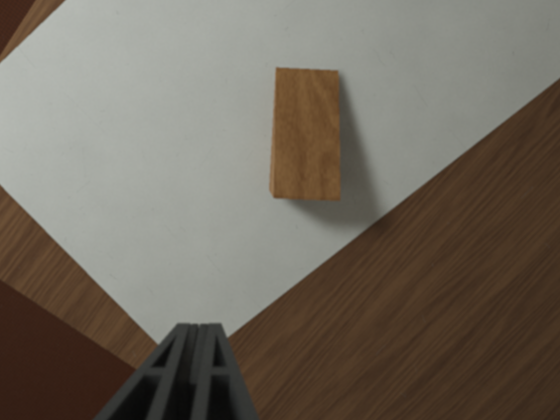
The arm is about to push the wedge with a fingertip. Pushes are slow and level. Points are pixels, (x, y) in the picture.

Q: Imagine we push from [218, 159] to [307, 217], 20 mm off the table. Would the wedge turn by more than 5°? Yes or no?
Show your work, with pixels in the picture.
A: In the picture, it goes mostly right.
The center of mass is at [303, 149].
The push's line passes below the center of mass.
Pushing right, below the center of mass, turns it counterclockwise.
Answer: Yes
